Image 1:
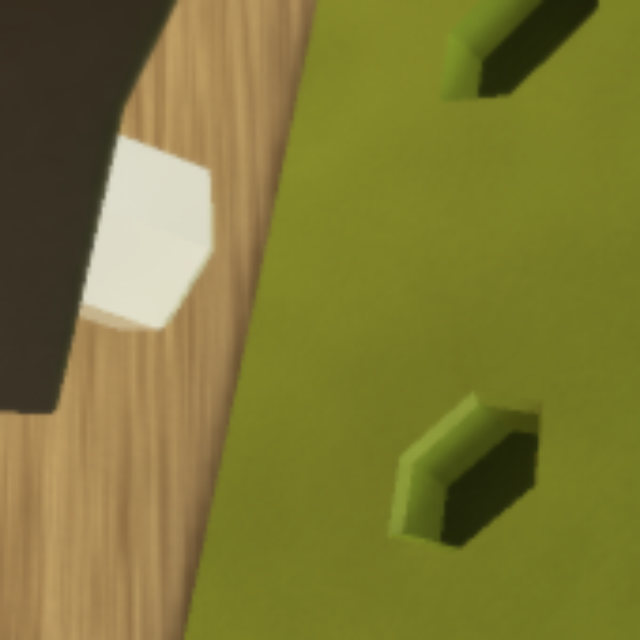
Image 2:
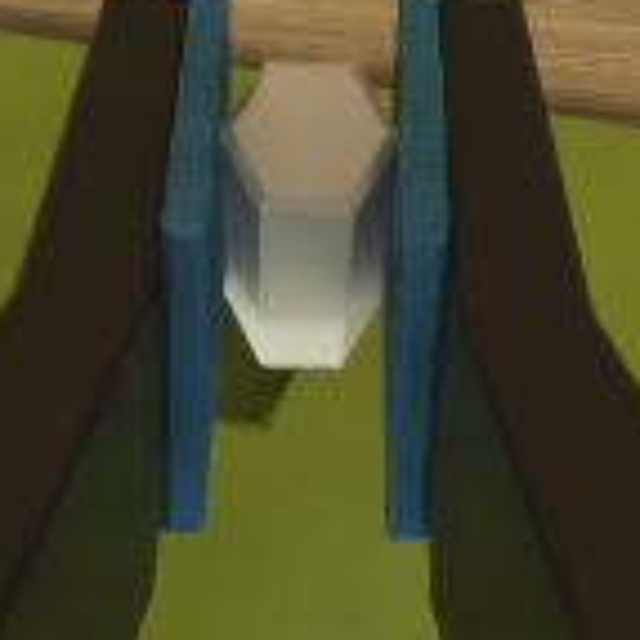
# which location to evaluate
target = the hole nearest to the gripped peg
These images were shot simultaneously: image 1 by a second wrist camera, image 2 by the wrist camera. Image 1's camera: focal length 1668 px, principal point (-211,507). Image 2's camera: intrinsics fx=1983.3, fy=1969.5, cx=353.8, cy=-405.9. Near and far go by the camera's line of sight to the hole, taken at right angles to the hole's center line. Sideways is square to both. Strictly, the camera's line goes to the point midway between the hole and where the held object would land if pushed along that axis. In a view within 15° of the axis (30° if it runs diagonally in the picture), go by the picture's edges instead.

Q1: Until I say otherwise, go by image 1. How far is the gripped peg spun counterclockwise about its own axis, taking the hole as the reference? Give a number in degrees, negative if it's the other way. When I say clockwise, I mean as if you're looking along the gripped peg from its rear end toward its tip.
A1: 2

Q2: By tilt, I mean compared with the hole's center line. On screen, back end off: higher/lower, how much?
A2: Lower, 14°
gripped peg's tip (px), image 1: (170,255)
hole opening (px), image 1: (463,470)
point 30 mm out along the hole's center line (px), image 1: (118,215)
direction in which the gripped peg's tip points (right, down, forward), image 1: [0.91, 0.26, 0.32]
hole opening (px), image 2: (239,355)
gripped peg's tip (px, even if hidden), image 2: (303,301)
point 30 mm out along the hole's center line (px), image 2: (316,291)
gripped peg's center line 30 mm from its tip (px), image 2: (309,135)
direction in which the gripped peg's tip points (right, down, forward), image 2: [-0.03, 0.61, 0.79]
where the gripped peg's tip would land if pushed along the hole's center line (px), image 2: (238,354)
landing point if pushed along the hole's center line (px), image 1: (463,471)
